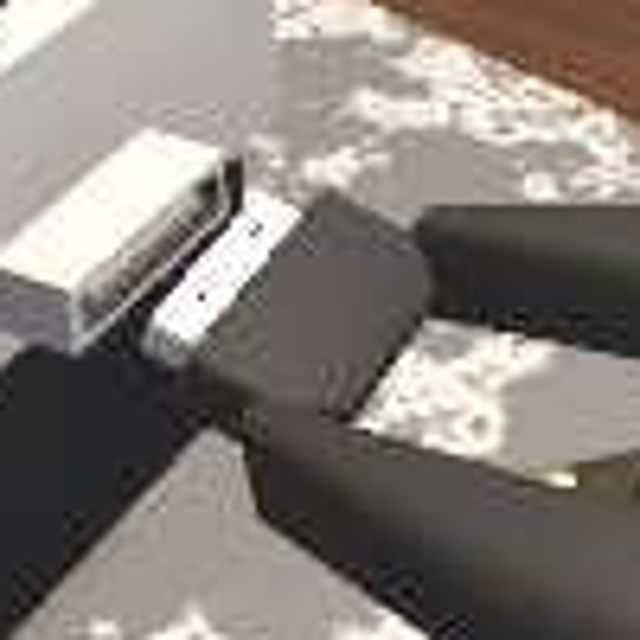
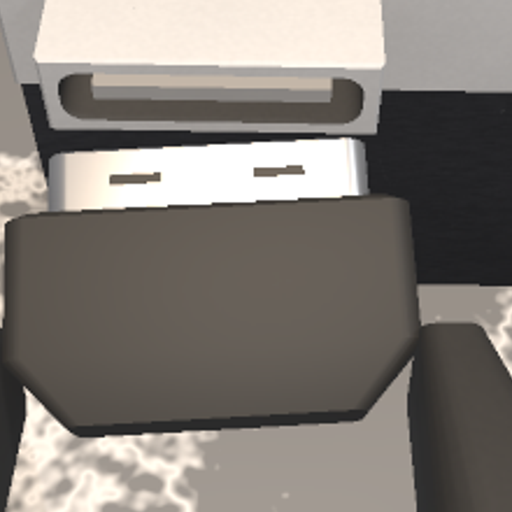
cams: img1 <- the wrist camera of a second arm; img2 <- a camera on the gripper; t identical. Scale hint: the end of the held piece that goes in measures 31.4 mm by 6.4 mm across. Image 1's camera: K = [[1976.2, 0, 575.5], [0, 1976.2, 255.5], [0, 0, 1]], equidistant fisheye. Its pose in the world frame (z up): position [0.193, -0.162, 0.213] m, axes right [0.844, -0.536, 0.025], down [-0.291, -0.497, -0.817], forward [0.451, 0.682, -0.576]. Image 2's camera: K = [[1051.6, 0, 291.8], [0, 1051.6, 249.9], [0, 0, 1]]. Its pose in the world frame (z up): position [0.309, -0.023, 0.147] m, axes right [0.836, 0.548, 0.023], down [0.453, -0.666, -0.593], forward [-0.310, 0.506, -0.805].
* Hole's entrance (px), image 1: (153, 250)
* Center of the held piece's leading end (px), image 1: (204, 266)
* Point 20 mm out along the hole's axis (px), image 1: (284, 291)
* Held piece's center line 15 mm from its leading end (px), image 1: (305, 322)
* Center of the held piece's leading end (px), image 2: (207, 156)
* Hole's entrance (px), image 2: (211, 99)
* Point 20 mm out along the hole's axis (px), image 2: (201, 253)
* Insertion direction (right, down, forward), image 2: [0.00, -0.81, 0.59]
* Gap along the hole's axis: 7.9 mm
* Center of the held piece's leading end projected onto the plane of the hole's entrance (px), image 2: (211, 99)
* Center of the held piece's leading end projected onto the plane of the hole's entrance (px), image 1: (153, 250)
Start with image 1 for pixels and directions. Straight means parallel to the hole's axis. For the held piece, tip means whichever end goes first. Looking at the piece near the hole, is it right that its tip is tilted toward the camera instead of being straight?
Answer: Yes
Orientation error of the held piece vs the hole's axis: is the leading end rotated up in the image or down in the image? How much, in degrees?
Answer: 11° up
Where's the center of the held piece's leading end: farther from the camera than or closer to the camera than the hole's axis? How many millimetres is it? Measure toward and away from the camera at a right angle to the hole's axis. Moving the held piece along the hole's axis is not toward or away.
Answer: 0.0 mm
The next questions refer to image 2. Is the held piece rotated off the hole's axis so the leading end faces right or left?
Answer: Left
